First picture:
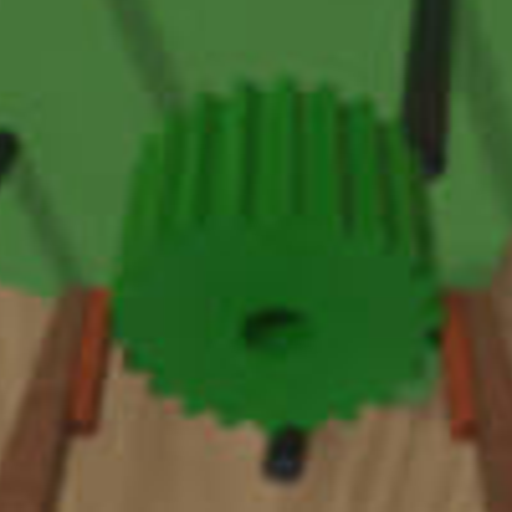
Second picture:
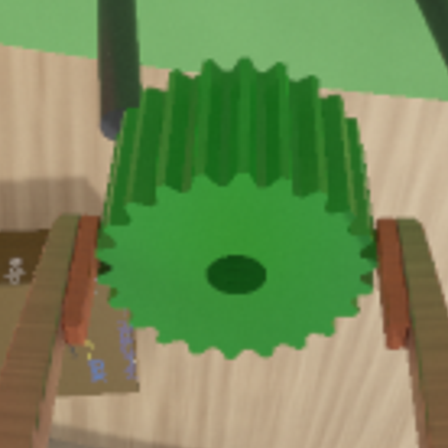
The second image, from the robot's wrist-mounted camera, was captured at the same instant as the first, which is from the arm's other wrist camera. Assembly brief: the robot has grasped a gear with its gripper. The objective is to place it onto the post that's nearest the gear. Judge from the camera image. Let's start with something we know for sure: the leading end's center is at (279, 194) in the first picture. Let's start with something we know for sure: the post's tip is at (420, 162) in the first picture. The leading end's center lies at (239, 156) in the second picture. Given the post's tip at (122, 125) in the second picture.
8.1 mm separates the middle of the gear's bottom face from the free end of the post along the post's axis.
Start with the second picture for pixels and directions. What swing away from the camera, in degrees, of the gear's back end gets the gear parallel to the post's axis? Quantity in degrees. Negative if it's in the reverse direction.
+3
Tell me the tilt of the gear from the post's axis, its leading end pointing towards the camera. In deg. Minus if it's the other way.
-3
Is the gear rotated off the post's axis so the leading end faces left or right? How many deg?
Right, 8°
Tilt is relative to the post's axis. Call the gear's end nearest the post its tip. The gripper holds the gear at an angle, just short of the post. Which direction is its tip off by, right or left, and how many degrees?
Right, 8 degrees
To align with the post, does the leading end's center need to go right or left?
Left
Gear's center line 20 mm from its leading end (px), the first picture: (276, 323)
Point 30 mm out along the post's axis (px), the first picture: (401, 341)
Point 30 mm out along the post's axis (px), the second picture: (132, 294)
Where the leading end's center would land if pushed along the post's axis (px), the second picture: (231, 116)
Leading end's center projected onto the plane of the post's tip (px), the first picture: (289, 153)
